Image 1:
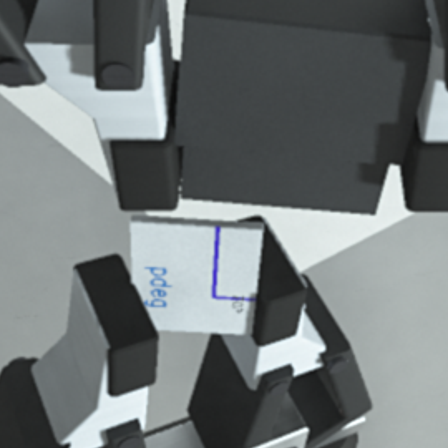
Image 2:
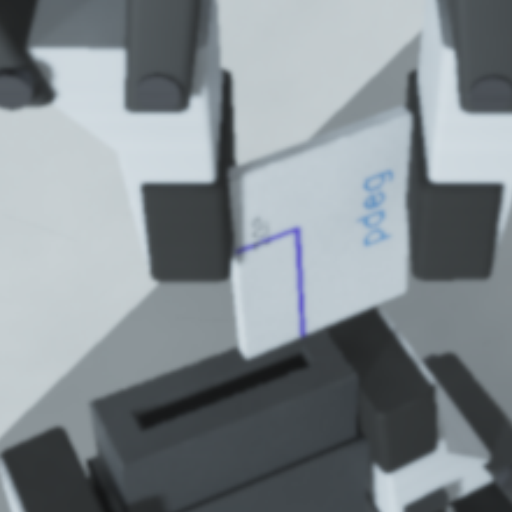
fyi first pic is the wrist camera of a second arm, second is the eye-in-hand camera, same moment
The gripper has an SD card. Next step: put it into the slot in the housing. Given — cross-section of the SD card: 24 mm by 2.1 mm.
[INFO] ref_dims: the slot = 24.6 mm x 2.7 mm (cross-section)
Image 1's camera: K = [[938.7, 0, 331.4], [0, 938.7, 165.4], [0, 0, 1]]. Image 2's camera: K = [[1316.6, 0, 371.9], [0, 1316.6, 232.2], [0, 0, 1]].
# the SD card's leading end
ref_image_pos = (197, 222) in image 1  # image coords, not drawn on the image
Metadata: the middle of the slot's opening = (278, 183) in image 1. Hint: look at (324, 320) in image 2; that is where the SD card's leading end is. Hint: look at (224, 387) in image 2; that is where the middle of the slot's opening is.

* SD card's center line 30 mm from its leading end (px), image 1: (193, 322)
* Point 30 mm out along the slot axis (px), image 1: (260, 288)
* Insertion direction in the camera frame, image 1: [0.16, -0.72, -0.67]
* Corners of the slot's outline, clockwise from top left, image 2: (136, 412), (301, 349), (309, 363), (143, 427)
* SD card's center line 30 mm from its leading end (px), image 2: (319, 154)
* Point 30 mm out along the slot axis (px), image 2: (215, 229)
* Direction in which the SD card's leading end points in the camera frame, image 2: [-0.01, 0.70, 0.71]
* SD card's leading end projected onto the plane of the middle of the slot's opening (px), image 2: (323, 364)
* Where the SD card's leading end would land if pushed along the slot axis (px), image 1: (200, 186)

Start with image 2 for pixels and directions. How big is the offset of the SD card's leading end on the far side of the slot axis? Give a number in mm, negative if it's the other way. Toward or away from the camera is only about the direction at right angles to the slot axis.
4

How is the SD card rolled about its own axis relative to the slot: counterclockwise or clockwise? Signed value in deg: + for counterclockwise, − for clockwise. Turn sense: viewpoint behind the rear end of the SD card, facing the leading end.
1

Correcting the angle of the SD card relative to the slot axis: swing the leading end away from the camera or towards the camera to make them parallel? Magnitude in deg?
Towards, 1°

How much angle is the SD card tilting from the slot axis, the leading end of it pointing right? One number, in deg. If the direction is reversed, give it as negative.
2

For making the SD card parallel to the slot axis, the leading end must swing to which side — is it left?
Yes

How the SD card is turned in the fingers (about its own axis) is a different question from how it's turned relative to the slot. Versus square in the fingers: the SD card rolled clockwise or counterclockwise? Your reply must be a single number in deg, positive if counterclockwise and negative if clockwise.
27
